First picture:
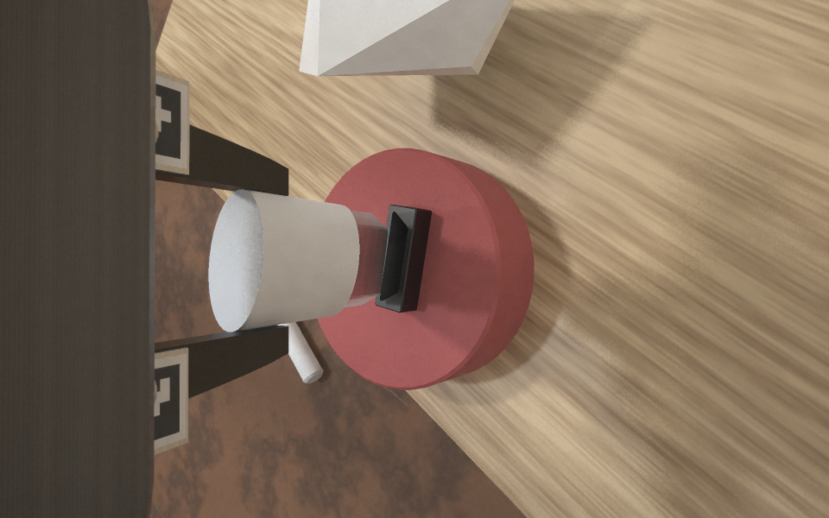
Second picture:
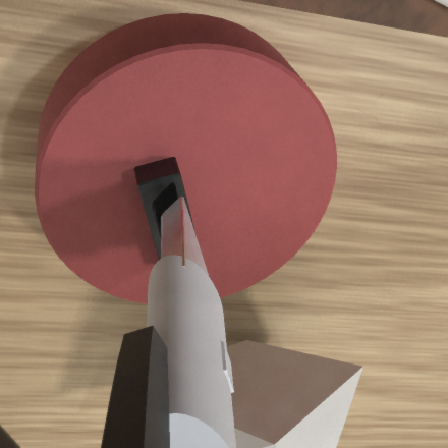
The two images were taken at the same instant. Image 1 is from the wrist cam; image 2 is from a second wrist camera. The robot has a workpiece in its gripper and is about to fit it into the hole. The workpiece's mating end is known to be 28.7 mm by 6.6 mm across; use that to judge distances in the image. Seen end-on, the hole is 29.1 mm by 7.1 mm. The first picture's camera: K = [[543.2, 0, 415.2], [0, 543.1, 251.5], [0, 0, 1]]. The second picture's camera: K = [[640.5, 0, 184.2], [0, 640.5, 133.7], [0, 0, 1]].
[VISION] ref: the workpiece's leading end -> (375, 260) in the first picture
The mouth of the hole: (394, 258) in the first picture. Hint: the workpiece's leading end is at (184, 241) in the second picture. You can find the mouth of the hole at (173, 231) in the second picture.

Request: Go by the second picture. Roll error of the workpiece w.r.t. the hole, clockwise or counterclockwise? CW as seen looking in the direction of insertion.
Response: Counterclockwise
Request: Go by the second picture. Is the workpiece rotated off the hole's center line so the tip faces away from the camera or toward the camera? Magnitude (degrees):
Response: Toward, 2°
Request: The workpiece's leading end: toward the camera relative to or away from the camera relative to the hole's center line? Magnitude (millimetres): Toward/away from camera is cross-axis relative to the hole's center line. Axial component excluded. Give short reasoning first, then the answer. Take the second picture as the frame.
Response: The second picture: tip at (184, 241), hole at (173, 231)
The first picture: tip at (375, 260), hole at (394, 258)
Let g be the gap along the axis, d the offset away from the second picture's camera, and s the offset to the right in the second picture
s ≈ 2.2 mm
In the second picture it looks 3.0 mm out along the axis: 0.6 g + 0.8 d - 0.01 s = 3.0
In the first picture it looks 0.8 mm across the axis (down is positive): -0.98 d - 0.18 s = 0.8
Solving: g = 6.7 mm, d = -1.2 mm
So: Toward, 1.2 mm
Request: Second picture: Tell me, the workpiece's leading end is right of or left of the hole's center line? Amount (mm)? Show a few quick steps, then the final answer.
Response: Tip at (184, 241), hole at (173, 231)
Gap along the axis ≈ 6.5 mm
Pushed straight in, it lands at (180, 226)
Its miss has a component of 8.5 px right
Scale that way ≈ 3.9 px/mm
Offset = 8.5 / 3.9 = 2.2 mm
So: Right, 2.2 mm
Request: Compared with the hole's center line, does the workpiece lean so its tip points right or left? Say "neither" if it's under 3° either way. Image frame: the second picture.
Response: Right
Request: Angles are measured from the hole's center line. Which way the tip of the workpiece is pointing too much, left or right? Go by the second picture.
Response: It points too much to the right.
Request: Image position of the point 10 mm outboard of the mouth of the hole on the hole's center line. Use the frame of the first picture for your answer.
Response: (374, 258)
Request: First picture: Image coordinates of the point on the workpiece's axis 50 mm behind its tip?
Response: (262, 260)
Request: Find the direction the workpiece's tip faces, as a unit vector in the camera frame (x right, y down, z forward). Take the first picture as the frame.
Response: [0.44, 0.01, 0.90]
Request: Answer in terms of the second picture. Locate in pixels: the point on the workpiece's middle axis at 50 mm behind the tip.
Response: (190, 423)
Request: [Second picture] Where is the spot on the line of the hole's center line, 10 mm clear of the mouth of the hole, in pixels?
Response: (179, 256)
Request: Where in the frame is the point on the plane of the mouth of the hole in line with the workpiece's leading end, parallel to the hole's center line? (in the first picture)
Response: (388, 260)
